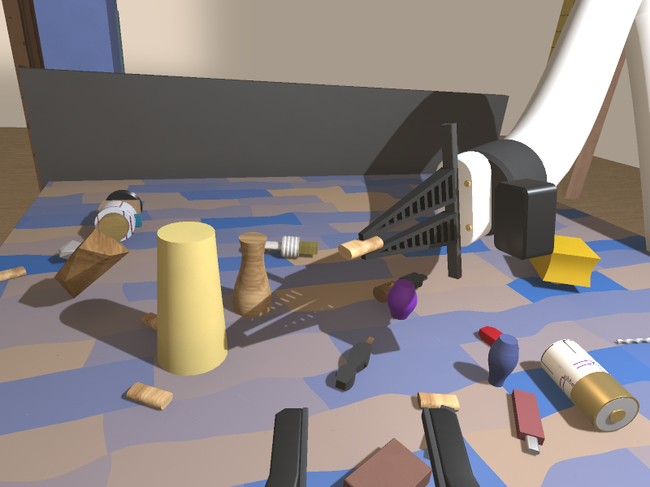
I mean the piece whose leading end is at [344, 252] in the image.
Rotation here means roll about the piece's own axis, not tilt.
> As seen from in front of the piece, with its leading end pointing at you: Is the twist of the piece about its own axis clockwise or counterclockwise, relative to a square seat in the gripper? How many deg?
16 deg clockwise
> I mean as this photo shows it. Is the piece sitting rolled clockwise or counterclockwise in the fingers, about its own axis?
clockwise
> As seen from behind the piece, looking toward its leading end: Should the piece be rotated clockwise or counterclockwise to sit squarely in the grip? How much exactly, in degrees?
16 deg clockwise
